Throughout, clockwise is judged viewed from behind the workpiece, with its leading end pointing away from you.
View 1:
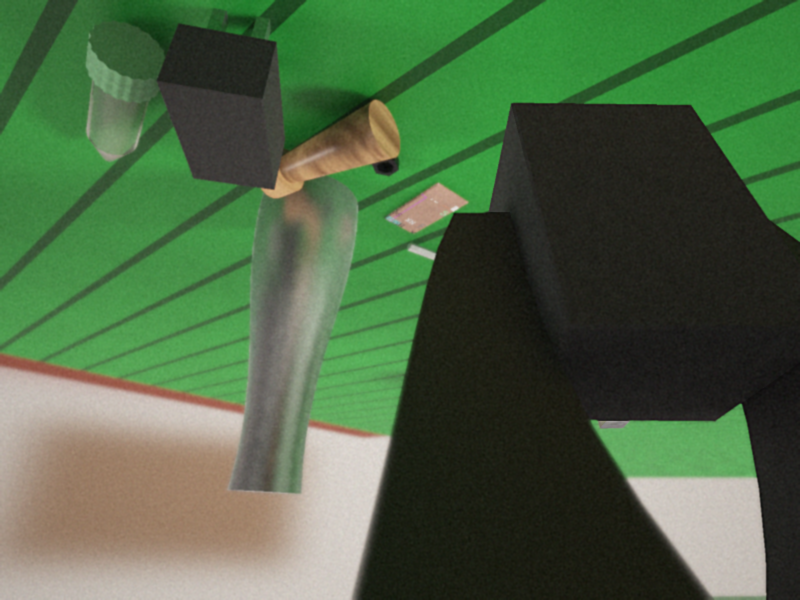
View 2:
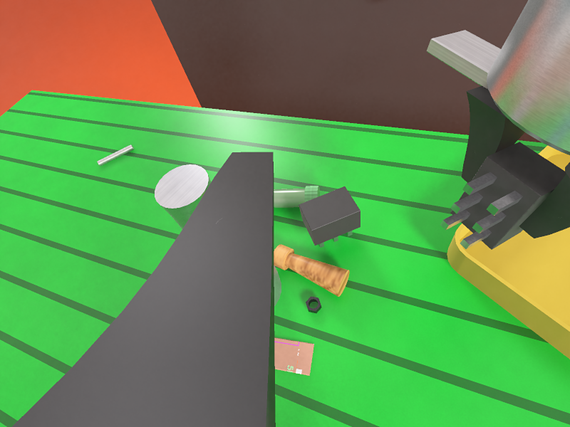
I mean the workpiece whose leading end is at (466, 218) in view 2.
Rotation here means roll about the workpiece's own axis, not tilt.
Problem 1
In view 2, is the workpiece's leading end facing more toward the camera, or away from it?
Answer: Toward

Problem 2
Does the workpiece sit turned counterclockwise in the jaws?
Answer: No

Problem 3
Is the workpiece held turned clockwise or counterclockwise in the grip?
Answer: Clockwise
